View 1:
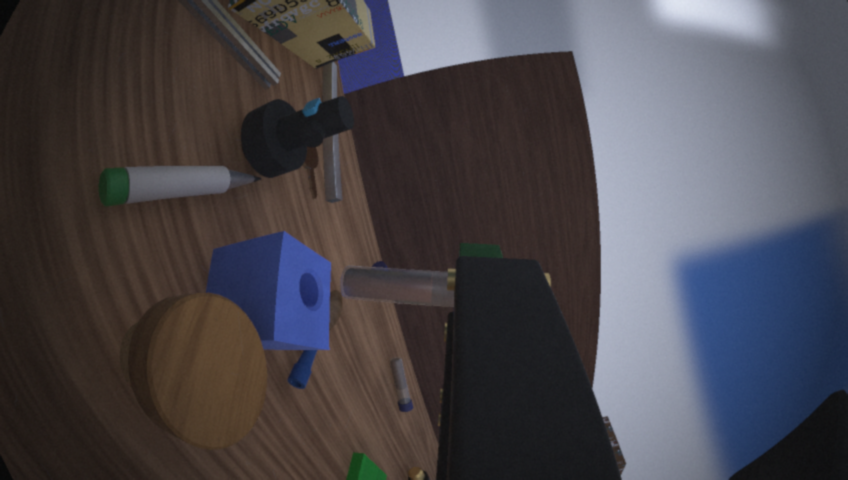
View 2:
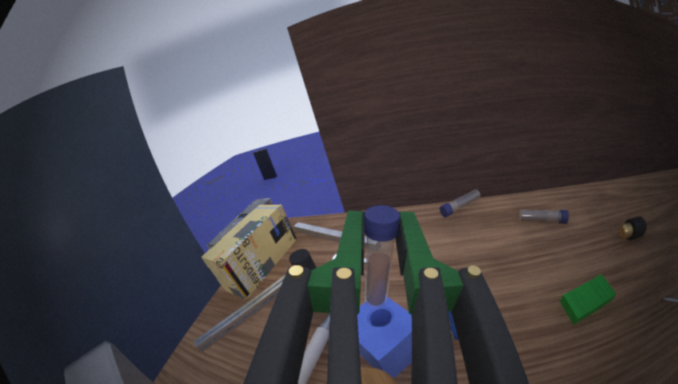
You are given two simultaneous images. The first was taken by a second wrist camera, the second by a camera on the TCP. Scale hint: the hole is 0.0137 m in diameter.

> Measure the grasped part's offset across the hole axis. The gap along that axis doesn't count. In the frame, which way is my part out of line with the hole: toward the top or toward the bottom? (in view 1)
top
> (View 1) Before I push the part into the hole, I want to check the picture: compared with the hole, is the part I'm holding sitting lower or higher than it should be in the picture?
higher
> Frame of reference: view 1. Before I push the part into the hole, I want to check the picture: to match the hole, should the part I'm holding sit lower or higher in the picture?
lower
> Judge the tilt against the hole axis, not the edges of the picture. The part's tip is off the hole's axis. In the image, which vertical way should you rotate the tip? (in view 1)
Down
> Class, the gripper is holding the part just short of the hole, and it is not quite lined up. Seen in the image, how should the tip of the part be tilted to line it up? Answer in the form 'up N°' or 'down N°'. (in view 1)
down 11.5°
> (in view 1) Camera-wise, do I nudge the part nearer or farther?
nearer
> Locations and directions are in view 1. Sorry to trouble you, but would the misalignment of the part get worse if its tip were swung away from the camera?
No
